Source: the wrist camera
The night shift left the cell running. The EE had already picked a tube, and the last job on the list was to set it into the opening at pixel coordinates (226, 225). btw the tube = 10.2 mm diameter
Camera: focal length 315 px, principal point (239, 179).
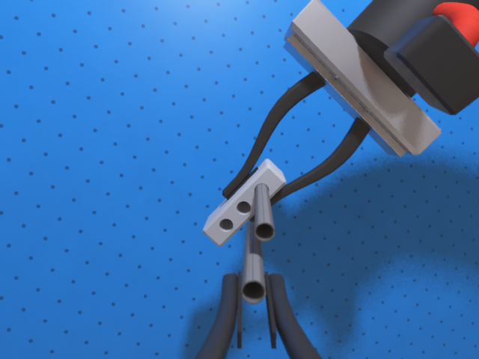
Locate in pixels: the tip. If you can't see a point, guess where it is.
(253, 228)

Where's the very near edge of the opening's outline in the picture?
(227, 218)

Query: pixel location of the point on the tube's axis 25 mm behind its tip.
(253, 236)

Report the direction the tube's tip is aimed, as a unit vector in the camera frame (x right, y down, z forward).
[0.04, -0.07, 1.00]

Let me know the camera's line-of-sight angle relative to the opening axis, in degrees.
21

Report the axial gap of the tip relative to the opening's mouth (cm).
0.32

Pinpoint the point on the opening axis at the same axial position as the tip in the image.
(225, 226)

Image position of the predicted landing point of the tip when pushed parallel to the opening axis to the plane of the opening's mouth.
(253, 226)

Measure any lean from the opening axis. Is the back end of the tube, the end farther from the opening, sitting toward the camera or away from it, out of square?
Toward the camera

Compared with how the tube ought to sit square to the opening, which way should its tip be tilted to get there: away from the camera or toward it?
Toward it
